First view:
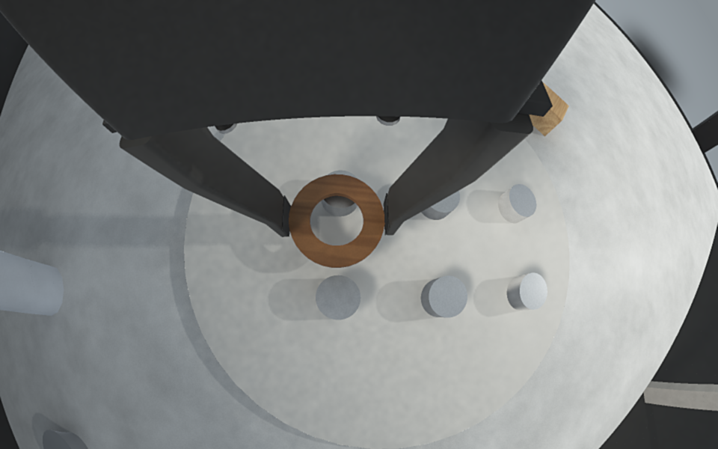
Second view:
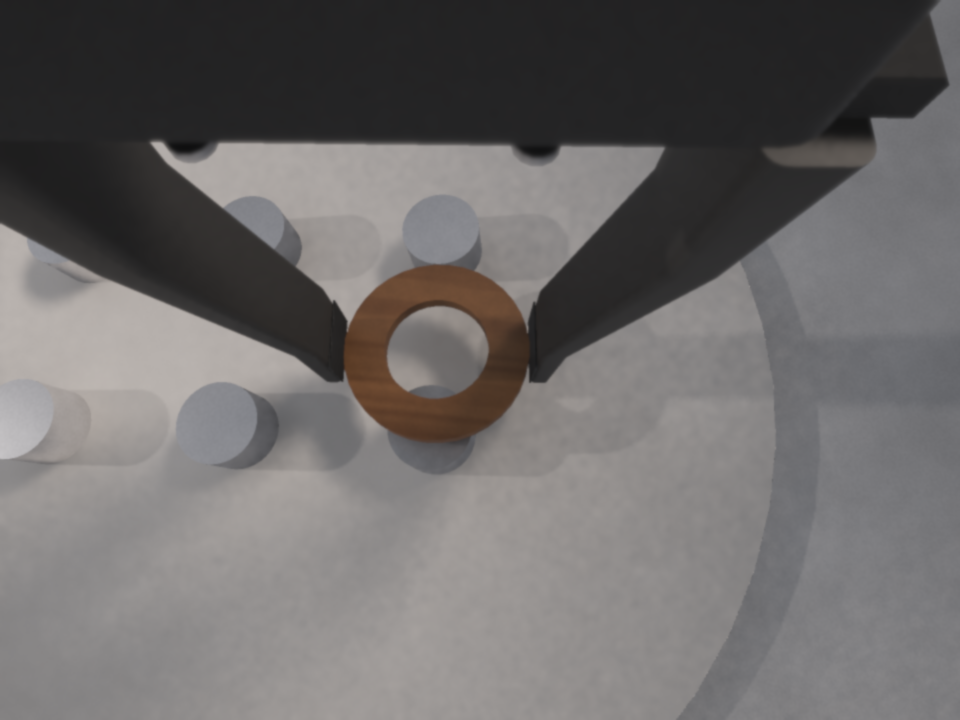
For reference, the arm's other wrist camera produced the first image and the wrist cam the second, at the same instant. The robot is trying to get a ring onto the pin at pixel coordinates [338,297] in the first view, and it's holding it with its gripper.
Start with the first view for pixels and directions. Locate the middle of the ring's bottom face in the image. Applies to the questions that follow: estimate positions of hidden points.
[336, 220]
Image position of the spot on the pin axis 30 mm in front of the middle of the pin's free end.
[339, 295]
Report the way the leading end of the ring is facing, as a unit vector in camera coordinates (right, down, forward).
[-0.06, 0.24, 0.97]
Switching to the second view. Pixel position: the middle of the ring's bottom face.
[437, 353]
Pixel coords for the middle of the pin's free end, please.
[440, 228]
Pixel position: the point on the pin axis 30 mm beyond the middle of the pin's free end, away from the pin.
[426, 175]
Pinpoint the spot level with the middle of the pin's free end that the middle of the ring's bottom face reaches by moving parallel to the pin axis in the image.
[439, 356]
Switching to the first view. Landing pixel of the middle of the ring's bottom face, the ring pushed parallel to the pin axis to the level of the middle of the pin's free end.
[336, 222]
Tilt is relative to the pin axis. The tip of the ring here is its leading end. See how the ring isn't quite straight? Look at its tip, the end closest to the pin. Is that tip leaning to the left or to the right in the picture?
Right
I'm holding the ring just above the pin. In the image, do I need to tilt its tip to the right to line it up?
No
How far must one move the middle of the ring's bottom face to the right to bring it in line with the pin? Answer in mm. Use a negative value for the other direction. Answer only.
1.6
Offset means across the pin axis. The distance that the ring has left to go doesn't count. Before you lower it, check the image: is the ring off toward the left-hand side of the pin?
Yes
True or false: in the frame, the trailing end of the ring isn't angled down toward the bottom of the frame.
False
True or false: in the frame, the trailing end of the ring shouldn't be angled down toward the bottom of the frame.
True
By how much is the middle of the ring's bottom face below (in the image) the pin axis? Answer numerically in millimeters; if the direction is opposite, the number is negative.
-44.6
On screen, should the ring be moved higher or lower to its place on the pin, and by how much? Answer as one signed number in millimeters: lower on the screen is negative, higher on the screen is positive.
-44.6 mm
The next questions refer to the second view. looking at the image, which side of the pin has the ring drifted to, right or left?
left
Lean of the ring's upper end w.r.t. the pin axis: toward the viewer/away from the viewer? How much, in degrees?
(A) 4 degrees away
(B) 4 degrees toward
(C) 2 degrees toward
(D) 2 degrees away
D
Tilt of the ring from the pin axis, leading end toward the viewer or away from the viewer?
Toward
